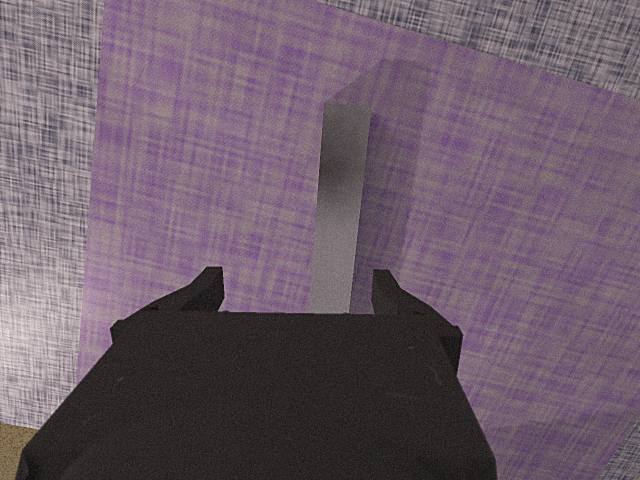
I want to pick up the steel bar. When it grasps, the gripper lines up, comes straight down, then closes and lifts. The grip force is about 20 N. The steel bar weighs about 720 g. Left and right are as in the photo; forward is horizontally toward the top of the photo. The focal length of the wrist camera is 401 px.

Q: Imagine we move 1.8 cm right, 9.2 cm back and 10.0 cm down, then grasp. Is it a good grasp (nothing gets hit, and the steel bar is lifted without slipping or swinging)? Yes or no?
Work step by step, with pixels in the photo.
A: Open fingertips: [291, 337] and [376, 338]
Their height above the table: 0.8 cm
Way in: clear.
The fingers overlap it by 1.3 cm from their tips.
Width at the pads: 2.6 cm
Once gripped, the pads press on it head-on.
Weight: about 720 g
Center of mass: [334, 236], 7.9 cm horizontally from the middle of where it's gripped
That's more twist than the pads can resist.
Answer: No

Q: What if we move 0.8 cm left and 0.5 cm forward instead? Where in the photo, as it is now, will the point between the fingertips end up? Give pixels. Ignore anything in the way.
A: [278, 271]

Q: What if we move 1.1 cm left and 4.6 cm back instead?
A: [276, 374]

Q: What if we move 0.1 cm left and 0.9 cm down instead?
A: [295, 274]

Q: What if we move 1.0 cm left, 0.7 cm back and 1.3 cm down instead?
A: [278, 285]
